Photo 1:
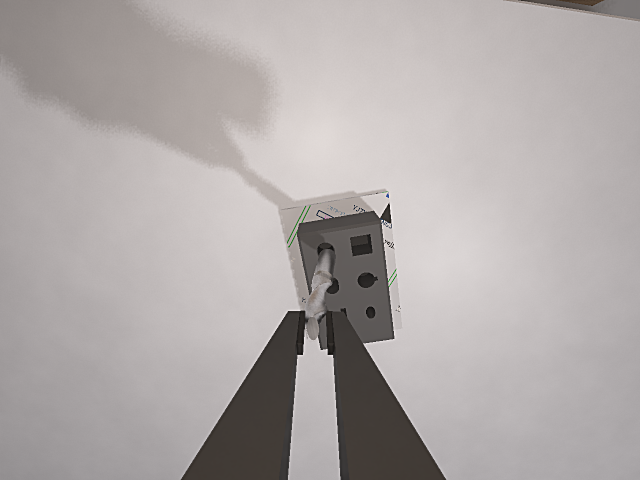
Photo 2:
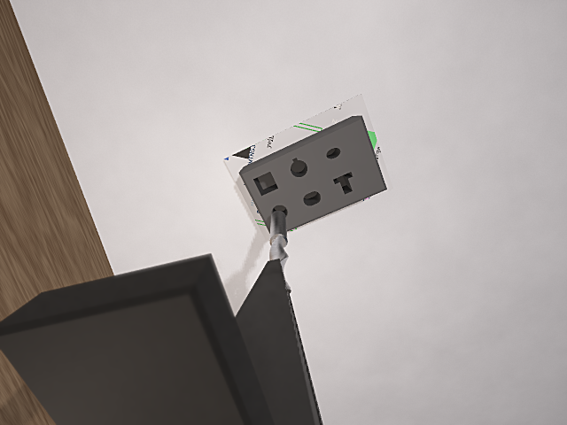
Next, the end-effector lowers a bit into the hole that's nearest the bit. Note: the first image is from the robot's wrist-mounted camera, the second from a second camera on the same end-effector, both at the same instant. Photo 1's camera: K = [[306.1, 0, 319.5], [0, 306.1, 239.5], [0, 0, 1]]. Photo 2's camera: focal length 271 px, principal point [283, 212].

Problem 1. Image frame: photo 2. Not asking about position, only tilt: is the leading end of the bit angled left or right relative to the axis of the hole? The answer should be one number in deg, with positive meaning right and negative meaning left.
-1
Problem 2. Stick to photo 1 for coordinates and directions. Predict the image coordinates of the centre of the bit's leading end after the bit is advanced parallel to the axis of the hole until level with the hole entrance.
[327, 250]
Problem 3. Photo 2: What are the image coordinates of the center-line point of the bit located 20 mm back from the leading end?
[278, 230]
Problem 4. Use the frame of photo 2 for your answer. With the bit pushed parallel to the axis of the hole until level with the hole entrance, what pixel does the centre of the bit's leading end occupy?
[278, 211]
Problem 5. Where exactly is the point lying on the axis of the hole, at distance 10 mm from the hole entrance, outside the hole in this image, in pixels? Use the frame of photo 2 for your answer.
[279, 217]
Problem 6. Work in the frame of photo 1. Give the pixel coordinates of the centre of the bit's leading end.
[327, 256]
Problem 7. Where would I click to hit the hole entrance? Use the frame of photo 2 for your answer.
[279, 212]
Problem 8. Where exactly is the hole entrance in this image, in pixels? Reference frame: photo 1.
[325, 251]
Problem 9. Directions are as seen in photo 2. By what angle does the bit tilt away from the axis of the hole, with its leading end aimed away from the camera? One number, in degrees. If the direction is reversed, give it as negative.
-6
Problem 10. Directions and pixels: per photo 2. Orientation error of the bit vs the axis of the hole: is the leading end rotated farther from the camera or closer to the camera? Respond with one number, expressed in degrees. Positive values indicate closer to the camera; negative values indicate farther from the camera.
6
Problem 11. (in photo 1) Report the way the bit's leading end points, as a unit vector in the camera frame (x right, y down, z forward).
[0.10, -0.31, 0.95]
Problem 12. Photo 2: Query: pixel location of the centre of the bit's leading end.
[278, 216]
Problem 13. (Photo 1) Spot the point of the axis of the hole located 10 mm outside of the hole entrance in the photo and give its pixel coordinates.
[326, 256]
